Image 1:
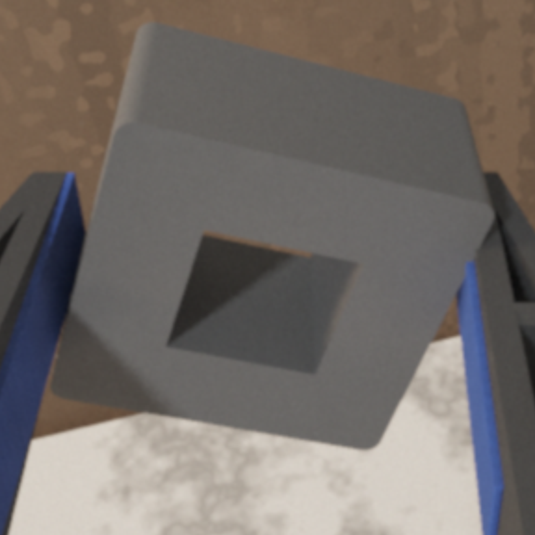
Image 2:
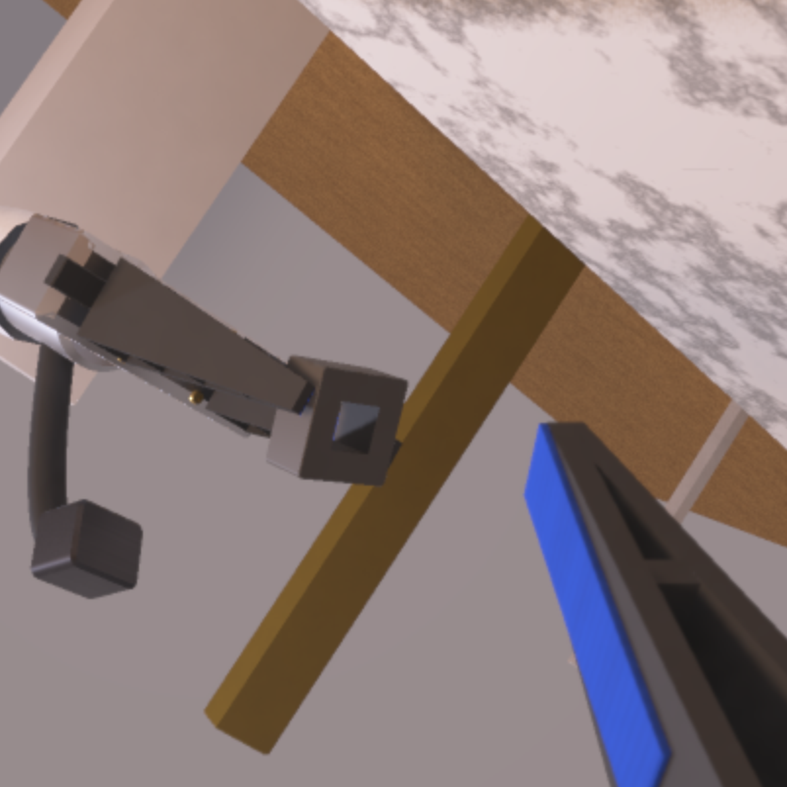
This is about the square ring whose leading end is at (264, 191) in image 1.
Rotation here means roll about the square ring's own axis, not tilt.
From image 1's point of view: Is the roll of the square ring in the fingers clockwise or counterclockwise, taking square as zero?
Clockwise
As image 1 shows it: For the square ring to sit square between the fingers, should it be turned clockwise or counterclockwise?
Counterclockwise
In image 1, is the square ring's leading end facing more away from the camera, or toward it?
Away
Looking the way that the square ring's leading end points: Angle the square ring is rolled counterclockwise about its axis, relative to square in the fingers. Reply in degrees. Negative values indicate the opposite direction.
-18
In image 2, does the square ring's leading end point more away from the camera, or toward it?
Toward
